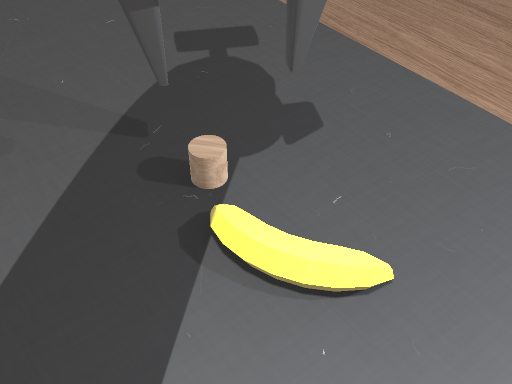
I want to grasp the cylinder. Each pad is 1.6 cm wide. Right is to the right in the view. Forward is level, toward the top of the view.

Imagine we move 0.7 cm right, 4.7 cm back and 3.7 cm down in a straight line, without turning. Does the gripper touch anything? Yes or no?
No
